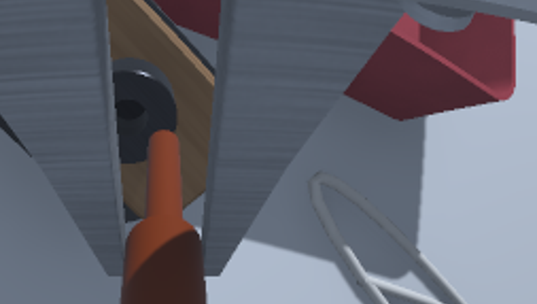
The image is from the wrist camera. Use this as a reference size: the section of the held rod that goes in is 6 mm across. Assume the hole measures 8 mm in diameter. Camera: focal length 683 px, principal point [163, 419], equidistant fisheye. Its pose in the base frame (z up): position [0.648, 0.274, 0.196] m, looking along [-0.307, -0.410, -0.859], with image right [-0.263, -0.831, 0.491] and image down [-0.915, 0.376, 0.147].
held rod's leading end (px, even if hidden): [163, 143]
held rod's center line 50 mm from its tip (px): [163, 283]
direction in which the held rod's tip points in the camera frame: [0.00, -0.71, 0.71]

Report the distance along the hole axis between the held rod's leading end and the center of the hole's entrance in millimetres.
Can't tell exactly from nearly end-on: probably 1 to 17 mm. A side view would help.
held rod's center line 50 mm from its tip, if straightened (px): [174, 243]
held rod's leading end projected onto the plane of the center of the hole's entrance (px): [162, 132]

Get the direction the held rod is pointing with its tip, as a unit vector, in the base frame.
[0.43, -0.56, -0.71]

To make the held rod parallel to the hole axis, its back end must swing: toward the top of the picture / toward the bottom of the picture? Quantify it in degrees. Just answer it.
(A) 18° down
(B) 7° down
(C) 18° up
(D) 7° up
D

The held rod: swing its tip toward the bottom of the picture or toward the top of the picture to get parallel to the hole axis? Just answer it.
down

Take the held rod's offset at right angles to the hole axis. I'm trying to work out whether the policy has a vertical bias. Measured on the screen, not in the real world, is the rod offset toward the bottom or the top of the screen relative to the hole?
Bottom

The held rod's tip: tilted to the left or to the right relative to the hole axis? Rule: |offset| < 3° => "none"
none

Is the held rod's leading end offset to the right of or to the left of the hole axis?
right

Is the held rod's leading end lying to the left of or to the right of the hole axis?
right

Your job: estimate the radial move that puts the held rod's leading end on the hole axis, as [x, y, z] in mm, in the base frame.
[4.8, 5.9, -1.9]
